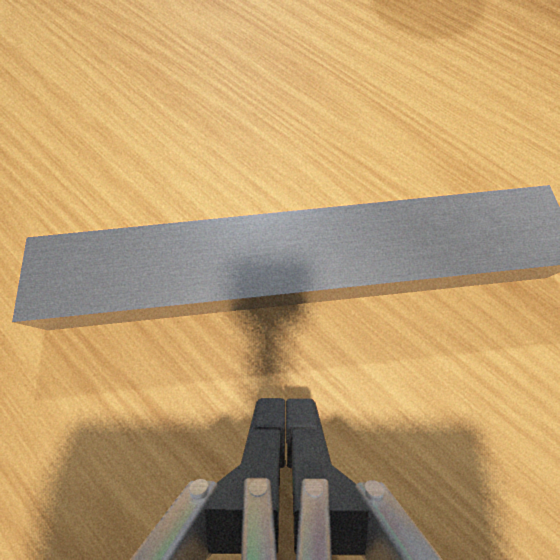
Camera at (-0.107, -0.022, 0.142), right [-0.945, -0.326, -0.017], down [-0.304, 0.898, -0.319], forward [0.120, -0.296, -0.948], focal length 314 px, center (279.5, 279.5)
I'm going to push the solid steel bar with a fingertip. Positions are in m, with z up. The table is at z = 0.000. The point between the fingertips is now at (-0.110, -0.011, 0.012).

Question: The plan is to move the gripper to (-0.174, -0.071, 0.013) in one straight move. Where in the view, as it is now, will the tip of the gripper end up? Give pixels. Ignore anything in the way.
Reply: (480, 322)

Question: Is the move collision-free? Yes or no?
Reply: Yes

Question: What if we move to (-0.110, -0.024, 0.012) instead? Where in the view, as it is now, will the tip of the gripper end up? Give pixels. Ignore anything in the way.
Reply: (296, 383)

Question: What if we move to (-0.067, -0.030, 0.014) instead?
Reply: (201, 333)
